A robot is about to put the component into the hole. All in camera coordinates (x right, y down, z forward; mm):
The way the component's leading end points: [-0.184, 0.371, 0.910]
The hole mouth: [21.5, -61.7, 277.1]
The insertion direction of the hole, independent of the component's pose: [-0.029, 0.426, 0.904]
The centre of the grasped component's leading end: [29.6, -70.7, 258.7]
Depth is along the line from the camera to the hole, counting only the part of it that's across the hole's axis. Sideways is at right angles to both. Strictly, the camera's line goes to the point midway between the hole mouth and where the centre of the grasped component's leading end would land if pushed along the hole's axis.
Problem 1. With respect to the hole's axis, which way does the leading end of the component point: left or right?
left

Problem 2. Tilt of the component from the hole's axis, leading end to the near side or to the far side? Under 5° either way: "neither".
neither

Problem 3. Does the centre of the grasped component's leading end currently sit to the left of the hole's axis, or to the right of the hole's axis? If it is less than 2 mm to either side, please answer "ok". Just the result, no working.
right

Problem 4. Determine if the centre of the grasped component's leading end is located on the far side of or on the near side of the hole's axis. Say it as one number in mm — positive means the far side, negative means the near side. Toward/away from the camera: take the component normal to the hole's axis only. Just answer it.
+2
